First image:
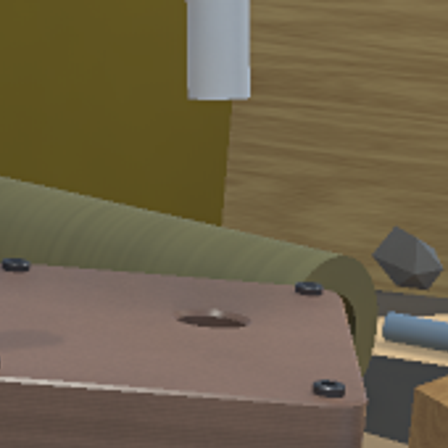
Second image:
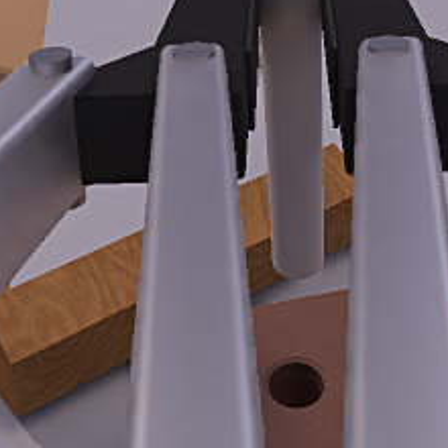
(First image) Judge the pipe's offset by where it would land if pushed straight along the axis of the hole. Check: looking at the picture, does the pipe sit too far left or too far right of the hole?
Too far left

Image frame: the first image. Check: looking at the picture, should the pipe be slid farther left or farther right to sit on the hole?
Farther right

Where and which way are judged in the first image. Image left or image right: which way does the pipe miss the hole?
Image left

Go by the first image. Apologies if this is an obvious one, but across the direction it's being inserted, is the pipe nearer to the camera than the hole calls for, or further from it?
further

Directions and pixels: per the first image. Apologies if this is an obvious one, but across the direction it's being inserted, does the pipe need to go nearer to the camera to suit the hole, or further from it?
nearer

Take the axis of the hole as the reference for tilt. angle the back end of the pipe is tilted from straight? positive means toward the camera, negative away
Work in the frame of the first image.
-5°

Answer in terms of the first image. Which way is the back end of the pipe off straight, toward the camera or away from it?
Away from the camera, by 5°.

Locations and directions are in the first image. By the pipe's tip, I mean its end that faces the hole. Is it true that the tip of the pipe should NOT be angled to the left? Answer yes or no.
no

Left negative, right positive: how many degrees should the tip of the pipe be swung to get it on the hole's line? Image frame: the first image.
-6°

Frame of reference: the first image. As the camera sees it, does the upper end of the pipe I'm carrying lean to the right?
No
